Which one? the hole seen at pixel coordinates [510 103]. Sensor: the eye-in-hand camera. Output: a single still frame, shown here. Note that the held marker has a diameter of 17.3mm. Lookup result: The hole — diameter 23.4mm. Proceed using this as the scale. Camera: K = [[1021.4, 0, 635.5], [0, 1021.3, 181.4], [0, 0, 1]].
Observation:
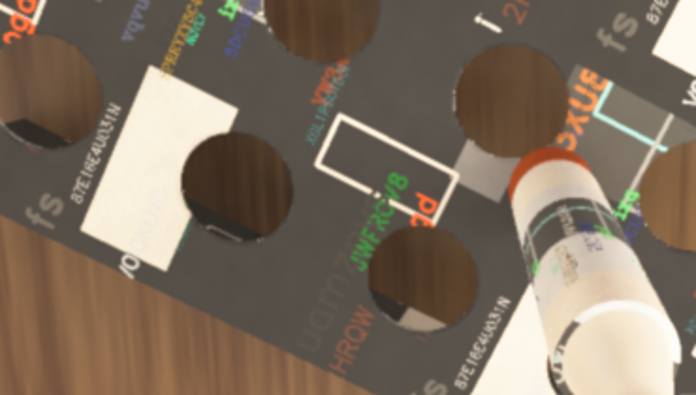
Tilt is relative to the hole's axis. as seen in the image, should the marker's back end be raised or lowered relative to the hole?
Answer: it should be raised.

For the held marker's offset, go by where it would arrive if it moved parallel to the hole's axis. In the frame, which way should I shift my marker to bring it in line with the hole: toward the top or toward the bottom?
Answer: top

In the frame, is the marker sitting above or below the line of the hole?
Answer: Below

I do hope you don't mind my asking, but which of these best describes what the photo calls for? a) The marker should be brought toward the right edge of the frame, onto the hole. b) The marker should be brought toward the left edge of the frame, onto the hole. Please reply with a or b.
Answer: b

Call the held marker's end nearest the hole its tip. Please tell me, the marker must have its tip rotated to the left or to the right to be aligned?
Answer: To the right.

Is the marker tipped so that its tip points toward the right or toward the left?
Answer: Its tip points toward the left.

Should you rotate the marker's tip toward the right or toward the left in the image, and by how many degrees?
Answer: Toward the right, 11.4°
